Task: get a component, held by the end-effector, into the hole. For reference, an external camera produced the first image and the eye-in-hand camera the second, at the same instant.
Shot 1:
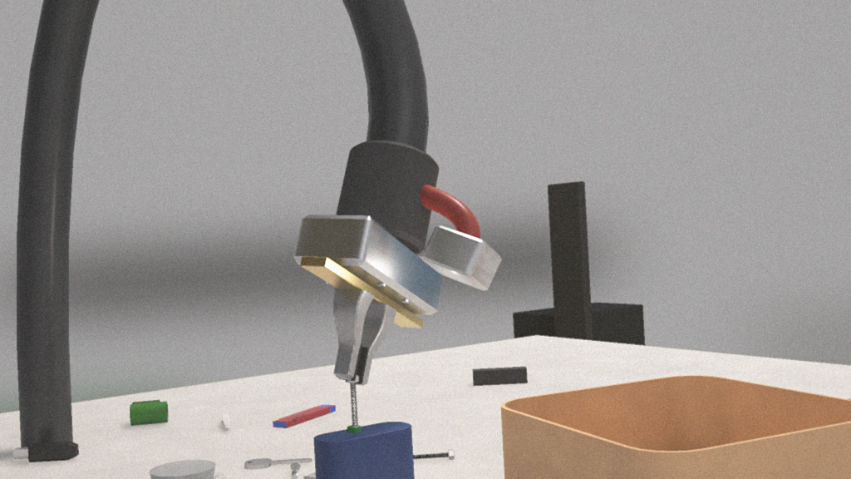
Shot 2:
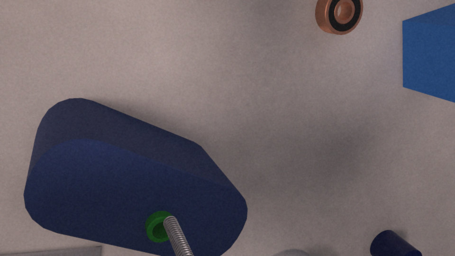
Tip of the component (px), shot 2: [169, 221]
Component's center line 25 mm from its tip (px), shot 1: [353, 386]
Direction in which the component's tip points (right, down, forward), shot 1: [0.05, 1.00, 0.01]
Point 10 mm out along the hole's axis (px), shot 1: [352, 409]
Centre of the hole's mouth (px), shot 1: [353, 426]
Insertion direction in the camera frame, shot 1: [0.05, 1.00, 0.01]
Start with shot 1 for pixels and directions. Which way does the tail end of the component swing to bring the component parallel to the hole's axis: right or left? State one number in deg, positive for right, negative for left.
0
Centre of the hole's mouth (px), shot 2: [162, 230]
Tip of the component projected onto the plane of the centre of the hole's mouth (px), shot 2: [169, 221]
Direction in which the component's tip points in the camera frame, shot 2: [-0.37, -0.33, 0.87]
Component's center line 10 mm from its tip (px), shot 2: [179, 243]
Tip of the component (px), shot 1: [355, 426]
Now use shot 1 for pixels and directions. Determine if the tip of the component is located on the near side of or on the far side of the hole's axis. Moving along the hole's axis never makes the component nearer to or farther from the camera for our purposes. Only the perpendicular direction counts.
Near side
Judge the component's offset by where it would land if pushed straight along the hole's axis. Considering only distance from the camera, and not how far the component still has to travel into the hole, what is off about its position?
It is too close to the camera
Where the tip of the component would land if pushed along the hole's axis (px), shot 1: [355, 427]
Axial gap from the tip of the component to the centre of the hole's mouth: 0.2 mm
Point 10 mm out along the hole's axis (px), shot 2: [171, 252]
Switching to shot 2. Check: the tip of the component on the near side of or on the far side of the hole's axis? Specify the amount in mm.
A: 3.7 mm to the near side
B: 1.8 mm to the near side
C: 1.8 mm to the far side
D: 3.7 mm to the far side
B
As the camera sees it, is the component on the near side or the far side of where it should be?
the near side
